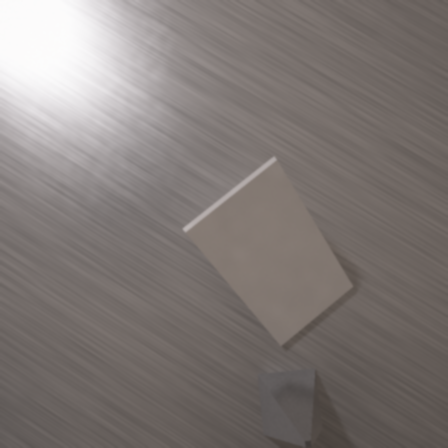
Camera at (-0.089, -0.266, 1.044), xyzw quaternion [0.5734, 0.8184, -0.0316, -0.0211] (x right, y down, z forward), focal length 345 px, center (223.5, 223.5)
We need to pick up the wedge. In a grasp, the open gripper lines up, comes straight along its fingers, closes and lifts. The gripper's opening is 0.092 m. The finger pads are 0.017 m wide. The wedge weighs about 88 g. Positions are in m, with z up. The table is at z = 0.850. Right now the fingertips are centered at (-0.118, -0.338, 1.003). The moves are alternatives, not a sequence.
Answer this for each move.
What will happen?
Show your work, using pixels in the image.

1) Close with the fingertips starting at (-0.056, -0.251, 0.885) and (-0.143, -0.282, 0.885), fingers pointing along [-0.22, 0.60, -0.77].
Open fingertips: (232, 329) and (231, 130)
Their height above the table: 0.035 m
Way in: clear.
The fingers overlap it by 0.020 m from their tips.
They meet a corner or a slope.
That's too steep for friction to hold.
Answer: It slips out of the fingers as they lift.

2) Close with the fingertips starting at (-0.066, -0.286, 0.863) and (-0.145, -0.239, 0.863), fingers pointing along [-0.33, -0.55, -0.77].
Open fingertips: (174, 279) and (309, 169)
Their height above the table: 0.013 m
Way in: clear.
The fingers overlap it by 0.025 m from their tips.
Width at the pads: 0.050 m
Once gripped, the pads press on it head-on.
Weight: about 88 g
Center of mass: (261, 243)
The pads can hold that.
Answer: It's held firmly, and lifts cleanly.
